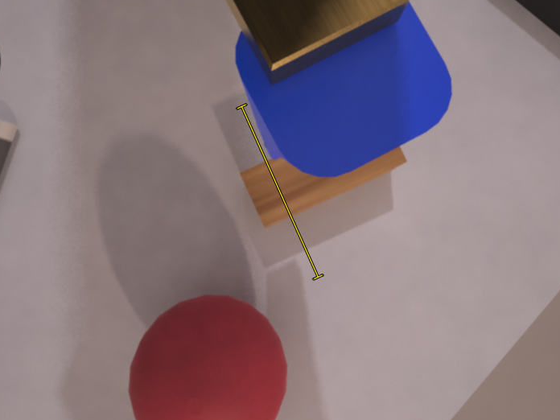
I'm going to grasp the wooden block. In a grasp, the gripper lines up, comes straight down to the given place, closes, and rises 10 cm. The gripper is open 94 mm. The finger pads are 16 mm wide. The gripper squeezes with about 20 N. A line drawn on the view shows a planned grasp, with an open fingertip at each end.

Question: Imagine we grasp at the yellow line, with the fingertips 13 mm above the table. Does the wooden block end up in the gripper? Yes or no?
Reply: Yes
